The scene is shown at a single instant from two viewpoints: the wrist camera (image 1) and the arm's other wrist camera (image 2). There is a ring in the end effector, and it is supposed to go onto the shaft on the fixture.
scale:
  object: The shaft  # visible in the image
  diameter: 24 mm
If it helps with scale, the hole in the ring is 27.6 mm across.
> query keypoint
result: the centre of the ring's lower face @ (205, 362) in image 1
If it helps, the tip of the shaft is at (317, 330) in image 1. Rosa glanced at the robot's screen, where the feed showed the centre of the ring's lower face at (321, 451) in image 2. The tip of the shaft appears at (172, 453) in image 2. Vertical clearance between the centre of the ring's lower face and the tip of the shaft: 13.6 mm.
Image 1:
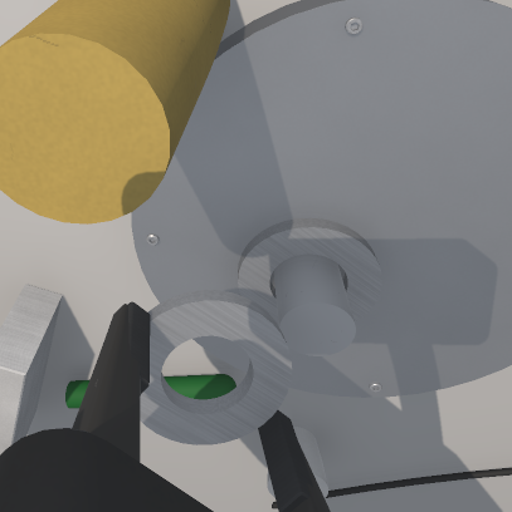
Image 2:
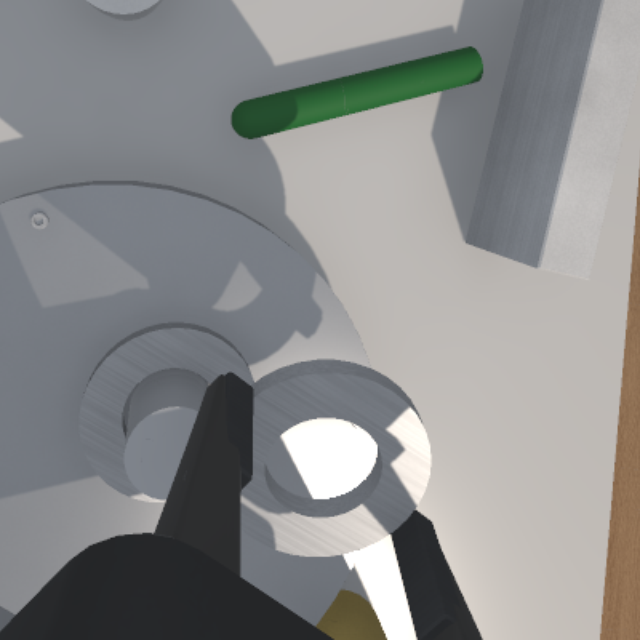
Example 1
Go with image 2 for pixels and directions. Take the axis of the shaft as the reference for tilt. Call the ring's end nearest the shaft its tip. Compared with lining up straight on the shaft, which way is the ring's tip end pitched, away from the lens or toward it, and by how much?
Toward the lens, 9°
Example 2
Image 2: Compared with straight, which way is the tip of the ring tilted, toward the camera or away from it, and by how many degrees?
Toward the camera, 9°
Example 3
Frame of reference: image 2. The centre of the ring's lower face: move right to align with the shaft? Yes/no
No
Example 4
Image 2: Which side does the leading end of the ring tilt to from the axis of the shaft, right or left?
Right
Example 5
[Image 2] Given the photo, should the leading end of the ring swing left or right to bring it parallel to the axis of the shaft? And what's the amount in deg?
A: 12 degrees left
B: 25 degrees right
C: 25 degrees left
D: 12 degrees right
A
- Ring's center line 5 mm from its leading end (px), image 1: (207, 374)
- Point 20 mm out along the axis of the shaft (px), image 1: (327, 387)
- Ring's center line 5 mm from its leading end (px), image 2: (323, 467)
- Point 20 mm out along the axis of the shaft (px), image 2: (174, 501)
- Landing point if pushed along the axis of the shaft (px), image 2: (307, 424)
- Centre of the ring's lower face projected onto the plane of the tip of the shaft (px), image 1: (207, 326)
